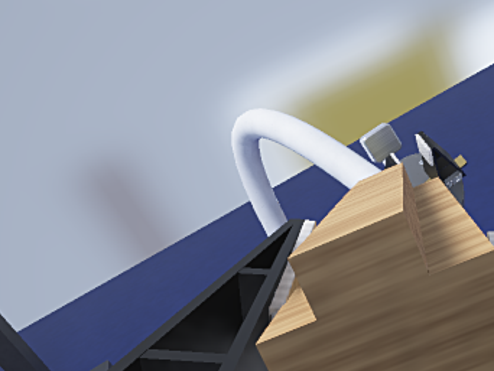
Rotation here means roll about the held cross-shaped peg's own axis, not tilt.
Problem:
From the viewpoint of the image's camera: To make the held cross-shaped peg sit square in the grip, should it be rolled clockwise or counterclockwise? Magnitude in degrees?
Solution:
26° clockwise
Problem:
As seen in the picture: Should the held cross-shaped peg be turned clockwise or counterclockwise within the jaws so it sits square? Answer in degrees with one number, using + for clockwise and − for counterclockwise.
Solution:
26
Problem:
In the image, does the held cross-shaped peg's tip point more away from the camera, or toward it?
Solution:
away
